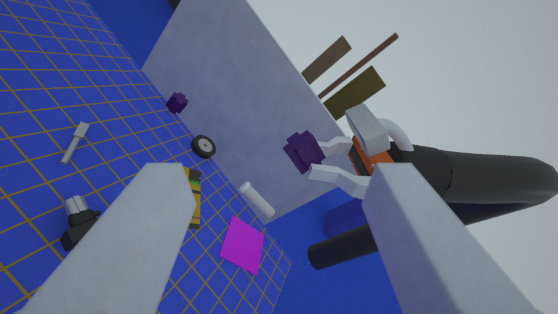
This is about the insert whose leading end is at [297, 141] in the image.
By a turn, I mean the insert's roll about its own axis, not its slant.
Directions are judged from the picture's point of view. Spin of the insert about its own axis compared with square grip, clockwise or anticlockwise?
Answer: Anticlockwise

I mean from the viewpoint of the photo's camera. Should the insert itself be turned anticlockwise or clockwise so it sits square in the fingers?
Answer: Clockwise
